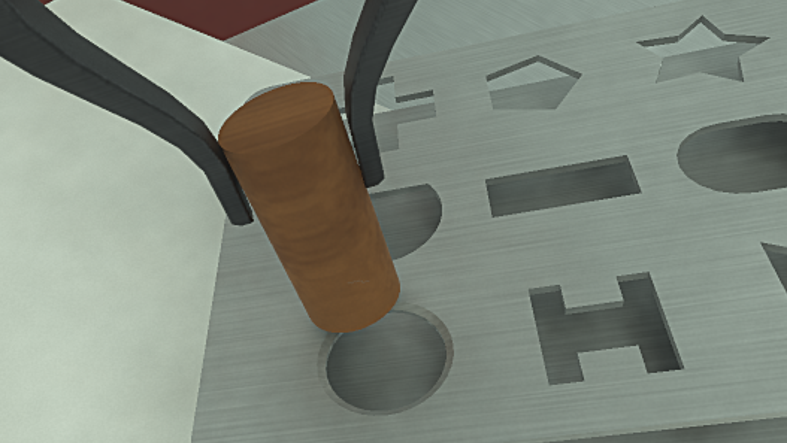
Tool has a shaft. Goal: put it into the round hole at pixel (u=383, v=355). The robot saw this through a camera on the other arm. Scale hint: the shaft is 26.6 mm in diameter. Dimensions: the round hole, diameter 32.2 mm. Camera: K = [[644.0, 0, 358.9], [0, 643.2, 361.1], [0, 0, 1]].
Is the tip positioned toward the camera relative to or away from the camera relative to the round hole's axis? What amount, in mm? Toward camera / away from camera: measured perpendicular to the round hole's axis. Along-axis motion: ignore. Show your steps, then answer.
Tip at (353, 296), round hole at (383, 355)
Gap along the axis ≈ 3.7 mm
Pushed straight in, it lands at (356, 305)
Its miss has a component of 56.1 px away from the camera
Scale that way ≈ 2.88 px/mm
Offset = 56.1 / 2.88 = 19.5 mm
=> 19.5 mm away
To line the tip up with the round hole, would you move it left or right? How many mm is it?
2.9 mm right
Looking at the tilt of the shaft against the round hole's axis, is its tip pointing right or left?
right
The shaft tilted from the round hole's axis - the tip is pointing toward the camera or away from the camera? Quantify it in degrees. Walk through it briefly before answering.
If it were straight, the shaft would be seen about 42° from end-on
It's seen about 50° from end-on
Its rear end leans 50 - 42 = 8° away from the camera, so its tip points toward the camera
=> 8° toward
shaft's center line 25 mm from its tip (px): (322, 225)
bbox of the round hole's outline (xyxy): [324, 307, 445, 408]
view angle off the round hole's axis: 37°
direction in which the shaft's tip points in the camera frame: [0.30, 0.63, 0.72]
